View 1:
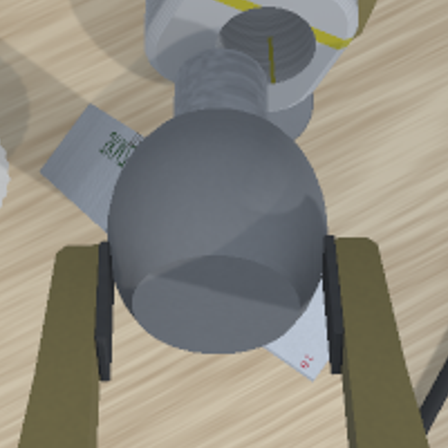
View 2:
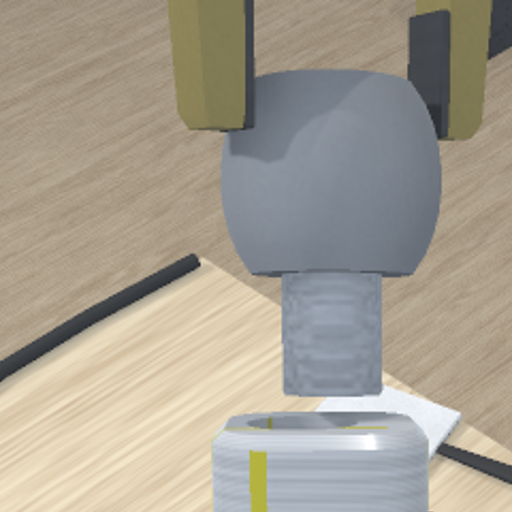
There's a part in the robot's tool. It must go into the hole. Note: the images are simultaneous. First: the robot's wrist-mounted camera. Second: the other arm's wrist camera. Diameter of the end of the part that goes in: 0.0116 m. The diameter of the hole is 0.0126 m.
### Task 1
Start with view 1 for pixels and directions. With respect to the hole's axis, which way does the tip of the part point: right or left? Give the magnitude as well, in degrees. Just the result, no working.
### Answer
2.4° right

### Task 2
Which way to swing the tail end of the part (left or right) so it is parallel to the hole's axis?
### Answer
right

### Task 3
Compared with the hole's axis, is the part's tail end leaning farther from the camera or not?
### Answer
yes

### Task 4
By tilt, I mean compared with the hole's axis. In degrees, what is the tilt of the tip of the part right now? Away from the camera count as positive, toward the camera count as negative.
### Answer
-3.5°

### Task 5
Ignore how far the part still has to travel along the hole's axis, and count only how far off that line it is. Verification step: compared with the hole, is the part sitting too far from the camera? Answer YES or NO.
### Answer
YES

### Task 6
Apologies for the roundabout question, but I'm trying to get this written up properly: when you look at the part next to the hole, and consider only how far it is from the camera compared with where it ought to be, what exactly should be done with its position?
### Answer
Move it closer to the camera

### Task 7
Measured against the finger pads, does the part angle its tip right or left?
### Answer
right

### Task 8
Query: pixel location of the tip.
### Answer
[221, 80]

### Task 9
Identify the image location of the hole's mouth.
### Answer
[265, 46]

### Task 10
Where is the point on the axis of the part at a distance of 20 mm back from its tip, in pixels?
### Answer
[218, 201]

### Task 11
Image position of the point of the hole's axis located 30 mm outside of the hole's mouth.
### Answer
[277, 221]

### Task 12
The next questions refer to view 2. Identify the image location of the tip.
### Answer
[332, 395]

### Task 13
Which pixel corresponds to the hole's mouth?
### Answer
[302, 422]

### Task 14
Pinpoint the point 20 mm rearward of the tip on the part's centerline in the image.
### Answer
[331, 220]

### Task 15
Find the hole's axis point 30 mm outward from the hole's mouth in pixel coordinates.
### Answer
[298, 149]

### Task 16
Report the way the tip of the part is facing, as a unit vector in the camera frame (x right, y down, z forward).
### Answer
[0.00, 0.99, 0.10]

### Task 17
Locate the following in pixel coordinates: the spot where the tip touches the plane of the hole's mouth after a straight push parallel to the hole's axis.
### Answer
[332, 416]

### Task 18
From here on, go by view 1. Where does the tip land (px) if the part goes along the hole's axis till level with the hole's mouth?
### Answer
[220, 66]
